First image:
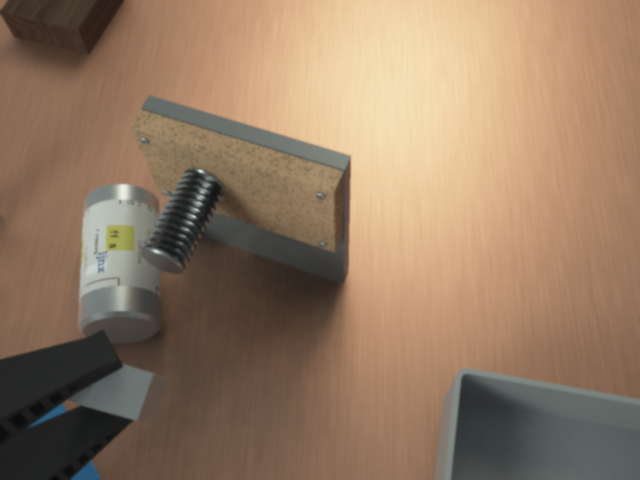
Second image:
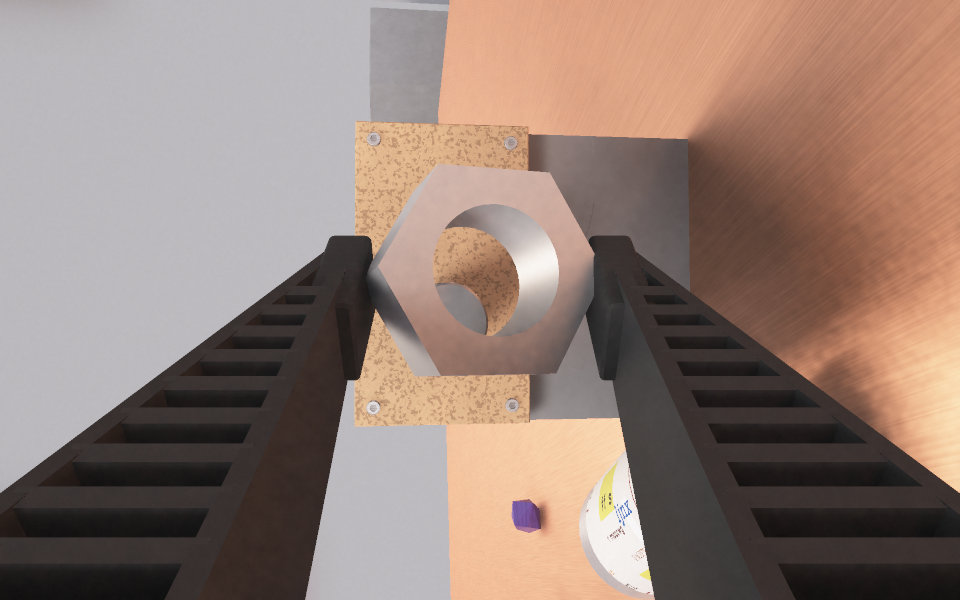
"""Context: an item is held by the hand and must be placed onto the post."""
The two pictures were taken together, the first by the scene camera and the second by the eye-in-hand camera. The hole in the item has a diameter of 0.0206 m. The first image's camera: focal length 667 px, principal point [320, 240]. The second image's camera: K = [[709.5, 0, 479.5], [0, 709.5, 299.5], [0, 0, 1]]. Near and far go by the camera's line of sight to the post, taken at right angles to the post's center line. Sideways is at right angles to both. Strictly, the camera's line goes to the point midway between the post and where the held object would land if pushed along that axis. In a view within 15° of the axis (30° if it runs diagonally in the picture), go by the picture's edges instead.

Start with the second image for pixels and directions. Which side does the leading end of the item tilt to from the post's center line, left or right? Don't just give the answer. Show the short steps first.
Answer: Leading end at [464, 284]
10 mm back along its center line: [483, 276]
If it were straight, that would be at [471, 280]
The difference has a component of 12.0 px right
At about 6.11 px/mm, that's 12.0 / 6.11 = 2.0 mm
Its back end leans asin(2.0 / 10) = 12° that way, so its leading end points left
Final answer: left
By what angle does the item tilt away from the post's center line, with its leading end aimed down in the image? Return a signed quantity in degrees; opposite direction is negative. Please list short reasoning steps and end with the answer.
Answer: Leading end at [464, 284]
10 mm back along its center line: [483, 276]
If it were straight, that would be at [471, 280]
The difference has a component of 4.7 px up in the image
At about 6.14 px/mm, that's 4.7 / 6.14 = 0.8 mm
Its back end leans asin(0.8 / 10) = 5° that way, so its leading end points down in the image
Final answer: 5
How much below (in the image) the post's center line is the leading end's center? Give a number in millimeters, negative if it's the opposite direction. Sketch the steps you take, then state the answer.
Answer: Leading end at [464, 284], post at [448, 322]
Gap along the axis ≈ 43.2 mm
Pushed straight on, it lands at [446, 294]
Its miss has a component of 28.0 px up in the image
Scale that way ≈ 4.23 px/mm
Offset = 28.0 / 4.23 = 6.6 mm
Final answer: -6.6
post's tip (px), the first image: [160, 262]
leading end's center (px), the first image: [122, 364]
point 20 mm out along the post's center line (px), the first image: [137, 305]
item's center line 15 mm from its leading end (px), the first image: [108, 404]
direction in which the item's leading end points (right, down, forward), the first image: [0.28, -0.92, 0.26]
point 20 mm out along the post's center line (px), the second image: [455, 322]
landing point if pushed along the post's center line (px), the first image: [175, 266]
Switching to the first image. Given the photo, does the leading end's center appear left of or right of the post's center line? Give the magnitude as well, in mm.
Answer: right, 5.9 mm
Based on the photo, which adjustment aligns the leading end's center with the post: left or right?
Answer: left
